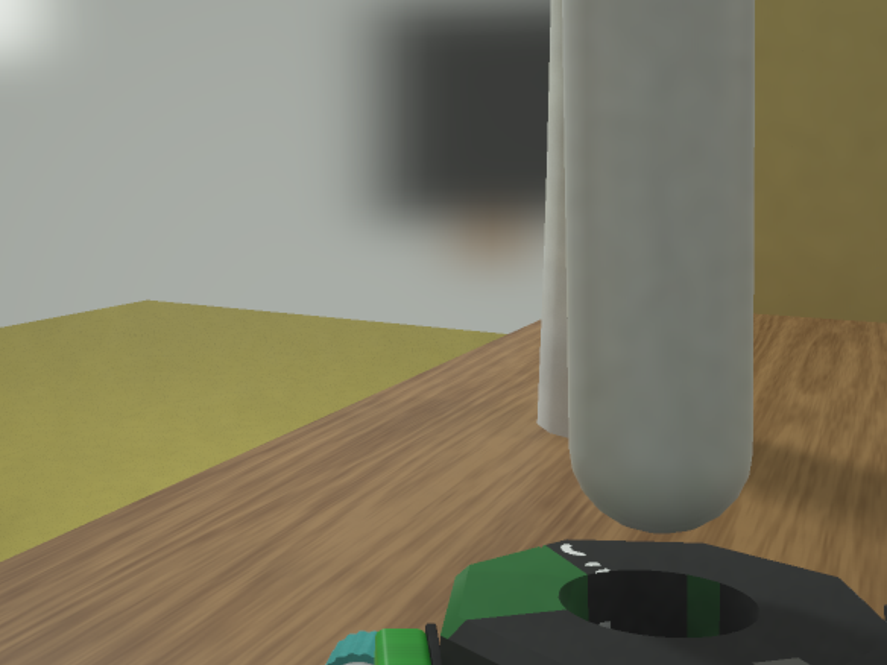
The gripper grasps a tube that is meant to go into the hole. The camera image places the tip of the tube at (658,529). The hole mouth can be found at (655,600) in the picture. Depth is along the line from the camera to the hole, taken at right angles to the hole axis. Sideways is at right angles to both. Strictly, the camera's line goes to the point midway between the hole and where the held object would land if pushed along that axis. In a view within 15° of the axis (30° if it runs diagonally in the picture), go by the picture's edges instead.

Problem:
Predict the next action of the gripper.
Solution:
It's lined up and straight, so push it straight in.

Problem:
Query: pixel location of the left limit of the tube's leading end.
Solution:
(640,528)

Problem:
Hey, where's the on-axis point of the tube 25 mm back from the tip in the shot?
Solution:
(656,327)

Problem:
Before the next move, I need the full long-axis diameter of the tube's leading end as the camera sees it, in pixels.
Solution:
36

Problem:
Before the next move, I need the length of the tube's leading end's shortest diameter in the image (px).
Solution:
9

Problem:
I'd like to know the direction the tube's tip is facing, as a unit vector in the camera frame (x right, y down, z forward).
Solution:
[0.04, 0.99, 0.09]

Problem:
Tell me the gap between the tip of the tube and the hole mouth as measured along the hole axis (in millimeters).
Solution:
9

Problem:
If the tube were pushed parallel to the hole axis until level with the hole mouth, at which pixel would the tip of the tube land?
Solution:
(658,600)
